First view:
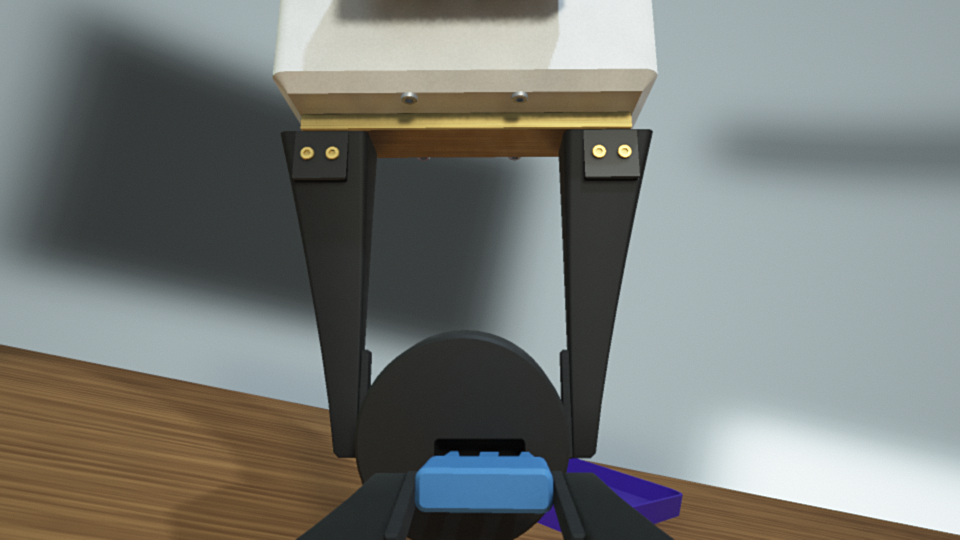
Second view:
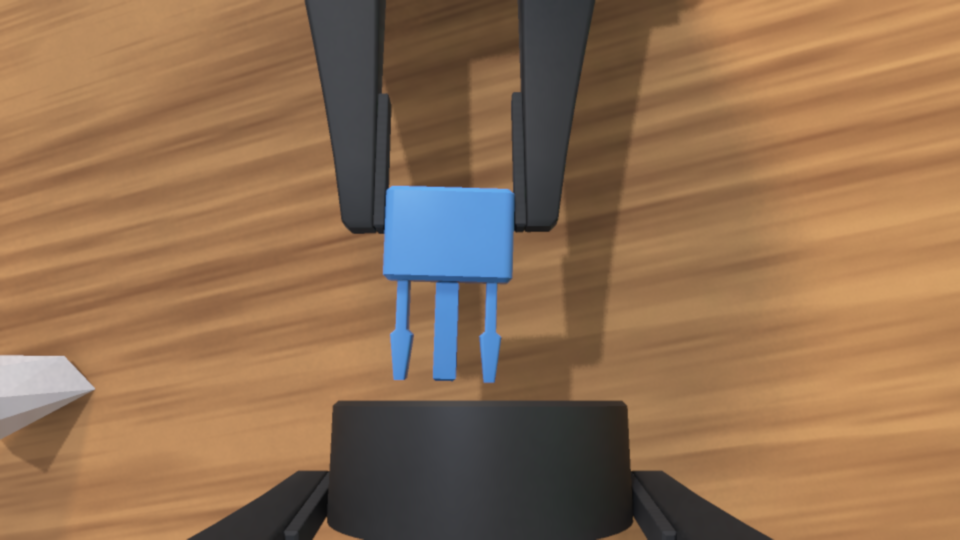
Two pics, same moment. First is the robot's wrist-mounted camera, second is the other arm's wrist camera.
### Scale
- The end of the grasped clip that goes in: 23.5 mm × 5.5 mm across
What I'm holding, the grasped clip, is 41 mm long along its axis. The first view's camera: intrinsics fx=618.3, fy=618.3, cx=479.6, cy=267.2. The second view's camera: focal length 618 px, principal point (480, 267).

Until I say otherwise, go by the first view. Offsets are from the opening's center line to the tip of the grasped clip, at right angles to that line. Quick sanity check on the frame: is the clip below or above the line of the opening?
Below
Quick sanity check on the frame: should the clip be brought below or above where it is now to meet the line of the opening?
Above
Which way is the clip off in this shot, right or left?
It's off to the right.
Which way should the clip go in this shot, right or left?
It should go left.
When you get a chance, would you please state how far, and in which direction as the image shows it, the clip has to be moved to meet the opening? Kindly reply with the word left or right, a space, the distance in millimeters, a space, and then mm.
left 2.7 mm
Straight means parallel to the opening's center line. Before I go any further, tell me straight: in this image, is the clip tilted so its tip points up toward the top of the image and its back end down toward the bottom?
No
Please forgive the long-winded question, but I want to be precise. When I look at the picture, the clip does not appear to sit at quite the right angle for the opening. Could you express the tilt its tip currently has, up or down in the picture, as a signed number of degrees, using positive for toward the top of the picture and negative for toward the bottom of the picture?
-7°
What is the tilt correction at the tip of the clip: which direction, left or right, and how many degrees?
Left, 2°
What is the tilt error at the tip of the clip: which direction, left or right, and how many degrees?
Right, 2°
